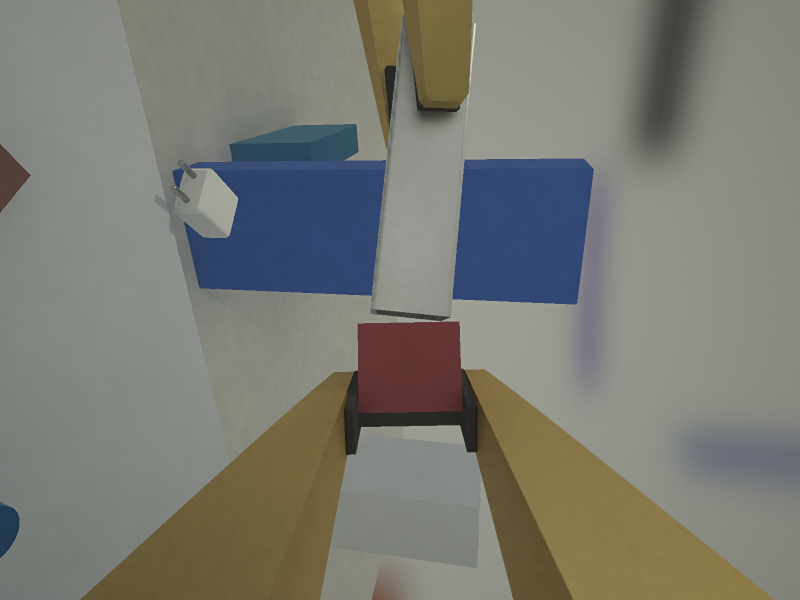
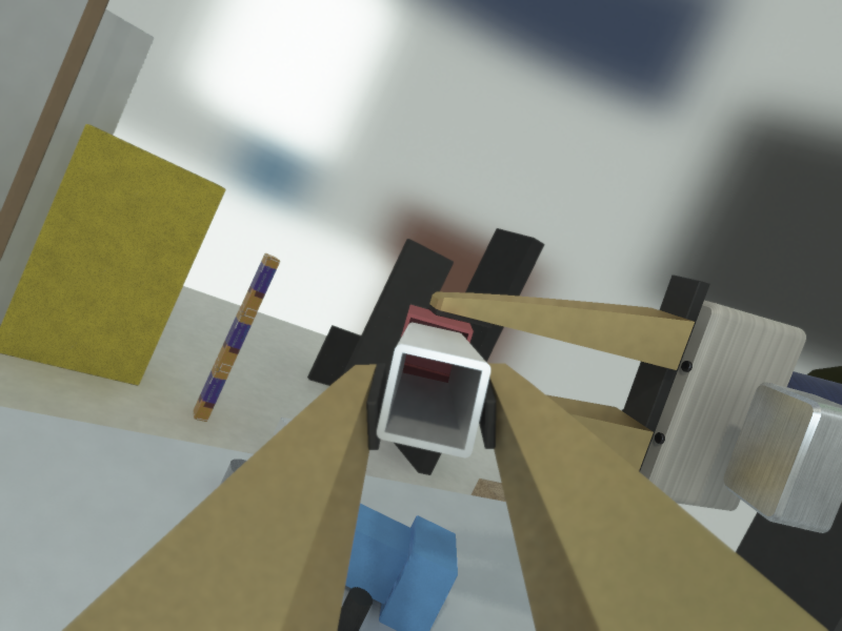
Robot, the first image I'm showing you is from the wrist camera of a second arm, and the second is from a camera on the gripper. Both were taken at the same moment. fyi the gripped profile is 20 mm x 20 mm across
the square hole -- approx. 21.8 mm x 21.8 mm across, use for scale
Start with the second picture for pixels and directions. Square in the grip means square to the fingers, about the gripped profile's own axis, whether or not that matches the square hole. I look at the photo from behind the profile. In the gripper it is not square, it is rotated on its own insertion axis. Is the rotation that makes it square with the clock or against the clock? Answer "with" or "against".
against

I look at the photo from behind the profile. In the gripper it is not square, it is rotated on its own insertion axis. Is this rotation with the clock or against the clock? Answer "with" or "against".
with

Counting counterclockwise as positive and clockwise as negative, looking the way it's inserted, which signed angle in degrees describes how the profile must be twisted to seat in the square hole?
-3°

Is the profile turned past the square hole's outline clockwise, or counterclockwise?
counterclockwise

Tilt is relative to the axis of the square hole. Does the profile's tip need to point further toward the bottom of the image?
No

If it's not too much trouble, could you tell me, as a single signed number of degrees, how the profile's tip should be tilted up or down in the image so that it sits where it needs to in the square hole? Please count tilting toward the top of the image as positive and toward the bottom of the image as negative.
+7°

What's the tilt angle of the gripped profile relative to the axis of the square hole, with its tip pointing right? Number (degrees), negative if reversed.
0

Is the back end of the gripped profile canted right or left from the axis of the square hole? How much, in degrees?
0°

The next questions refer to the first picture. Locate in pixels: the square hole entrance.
(408, 323)

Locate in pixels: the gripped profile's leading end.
(408, 315)

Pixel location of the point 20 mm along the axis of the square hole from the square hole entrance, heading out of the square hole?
(406, 248)

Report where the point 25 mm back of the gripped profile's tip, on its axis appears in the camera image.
(417, 223)

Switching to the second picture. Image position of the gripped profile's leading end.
(430, 355)

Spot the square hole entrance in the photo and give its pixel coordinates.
(431, 353)

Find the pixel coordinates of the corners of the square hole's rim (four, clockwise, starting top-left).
(410, 317), (468, 333), (451, 389), (394, 373)

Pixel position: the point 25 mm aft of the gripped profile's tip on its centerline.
(430, 364)

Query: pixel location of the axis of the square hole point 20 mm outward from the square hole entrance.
(431, 368)

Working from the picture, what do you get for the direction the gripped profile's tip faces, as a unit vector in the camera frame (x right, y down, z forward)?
[0.01, -0.03, 1.00]

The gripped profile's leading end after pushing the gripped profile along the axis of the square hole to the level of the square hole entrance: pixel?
(430, 353)

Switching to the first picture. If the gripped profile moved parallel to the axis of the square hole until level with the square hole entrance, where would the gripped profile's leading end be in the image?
(408, 323)

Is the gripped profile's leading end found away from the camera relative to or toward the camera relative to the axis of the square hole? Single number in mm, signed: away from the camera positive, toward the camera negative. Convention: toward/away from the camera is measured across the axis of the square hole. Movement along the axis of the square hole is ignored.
0.4
